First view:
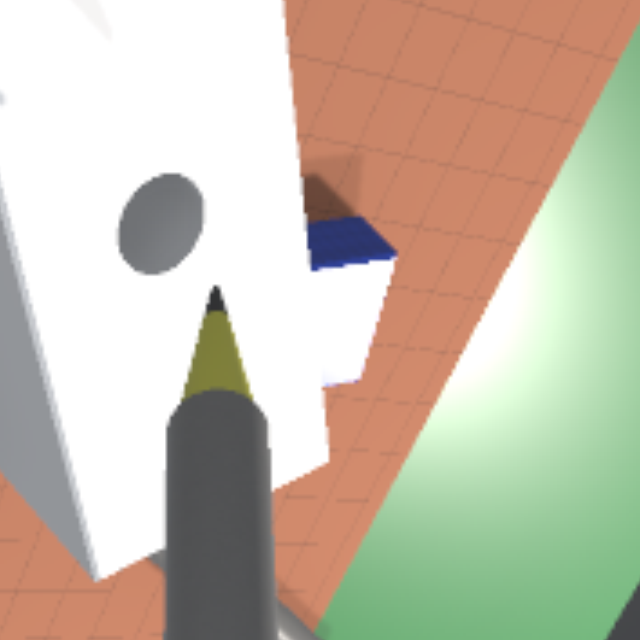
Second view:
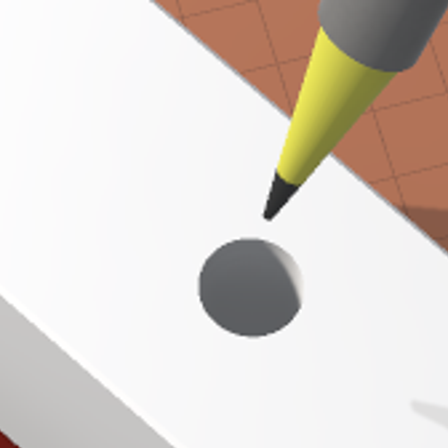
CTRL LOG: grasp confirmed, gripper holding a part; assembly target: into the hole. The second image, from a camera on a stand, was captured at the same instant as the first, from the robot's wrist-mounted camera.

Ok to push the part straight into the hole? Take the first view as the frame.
Not yet. Swing the part's rear end 23.7 deg up in the image and 18.7 deg away from the camera, pivoting on its leading end. Move the part 1.1 mm up in the image and 1.0 mm away from the camera. Then guide it straight in.

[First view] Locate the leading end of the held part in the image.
(215, 290)

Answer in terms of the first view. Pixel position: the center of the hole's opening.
(161, 225)

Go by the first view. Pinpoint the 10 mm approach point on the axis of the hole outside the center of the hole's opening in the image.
(210, 269)

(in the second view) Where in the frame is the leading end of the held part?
(267, 216)

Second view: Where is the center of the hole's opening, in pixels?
(251, 287)

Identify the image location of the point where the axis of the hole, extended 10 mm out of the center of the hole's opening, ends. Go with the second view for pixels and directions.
(253, 243)

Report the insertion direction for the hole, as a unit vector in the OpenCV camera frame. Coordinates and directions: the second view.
[-0.11, 0.22, 0.97]

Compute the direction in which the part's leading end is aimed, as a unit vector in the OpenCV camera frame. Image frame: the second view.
[-0.44, 0.53, 0.72]

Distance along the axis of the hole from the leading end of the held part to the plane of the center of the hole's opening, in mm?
13.7 mm

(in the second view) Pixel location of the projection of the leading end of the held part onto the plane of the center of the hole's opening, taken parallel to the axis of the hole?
(263, 278)

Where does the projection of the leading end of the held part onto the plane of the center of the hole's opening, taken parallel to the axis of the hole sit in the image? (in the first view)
(148, 229)

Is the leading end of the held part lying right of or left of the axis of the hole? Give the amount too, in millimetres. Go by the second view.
right, 1.1 mm

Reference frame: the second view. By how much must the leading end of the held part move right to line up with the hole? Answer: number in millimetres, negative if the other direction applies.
-1.1

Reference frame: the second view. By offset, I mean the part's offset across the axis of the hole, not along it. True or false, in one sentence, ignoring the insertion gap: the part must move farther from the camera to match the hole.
False, it must not move farther from the camera.

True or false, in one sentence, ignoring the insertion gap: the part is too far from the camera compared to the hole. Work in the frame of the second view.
True, it is too far from the camera.
